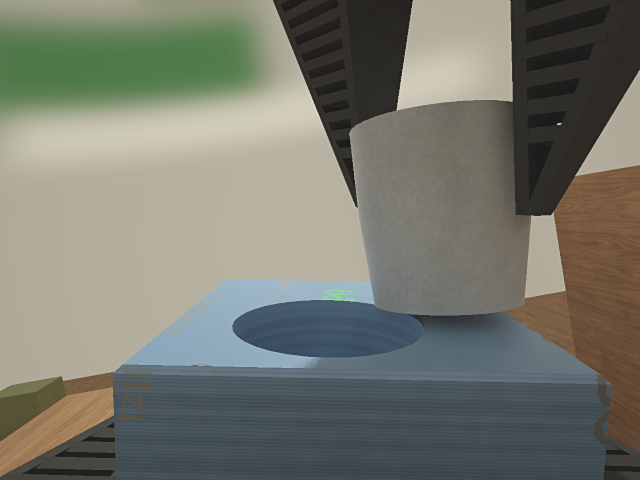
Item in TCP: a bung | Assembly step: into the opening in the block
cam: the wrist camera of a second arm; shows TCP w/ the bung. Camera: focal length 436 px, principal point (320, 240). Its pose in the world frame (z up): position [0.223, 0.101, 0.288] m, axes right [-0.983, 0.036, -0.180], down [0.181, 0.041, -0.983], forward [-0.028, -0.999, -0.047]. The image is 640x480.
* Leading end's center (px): (446, 301)
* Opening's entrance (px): (327, 322)
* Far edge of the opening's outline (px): (339, 300)
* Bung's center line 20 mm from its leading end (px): (440, 192)
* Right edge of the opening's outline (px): (423, 328)
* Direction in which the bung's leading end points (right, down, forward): [0.06, 1.00, 0.01]
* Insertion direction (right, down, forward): [-0.01, 0.99, 0.11]
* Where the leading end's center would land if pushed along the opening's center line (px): (445, 310)
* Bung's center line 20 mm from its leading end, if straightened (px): (450, 191)
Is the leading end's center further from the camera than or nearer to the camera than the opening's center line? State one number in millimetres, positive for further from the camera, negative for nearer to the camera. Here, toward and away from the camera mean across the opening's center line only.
11.9
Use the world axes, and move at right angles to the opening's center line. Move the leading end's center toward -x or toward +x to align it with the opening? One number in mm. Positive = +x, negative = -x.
21.8
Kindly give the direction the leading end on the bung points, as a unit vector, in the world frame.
[0.12, 0.03, -0.99]
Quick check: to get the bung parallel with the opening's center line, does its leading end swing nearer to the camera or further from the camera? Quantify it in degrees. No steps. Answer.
Further, 5 degrees
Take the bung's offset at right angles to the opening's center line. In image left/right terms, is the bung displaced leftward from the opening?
No
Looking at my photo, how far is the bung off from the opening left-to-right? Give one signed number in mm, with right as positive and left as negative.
+20.1 mm
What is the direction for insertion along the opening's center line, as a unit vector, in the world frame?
[0.19, -0.06, -0.98]
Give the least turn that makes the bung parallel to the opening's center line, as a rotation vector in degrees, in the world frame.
[-5, -4, -1]
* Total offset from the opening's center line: 23.4 mm
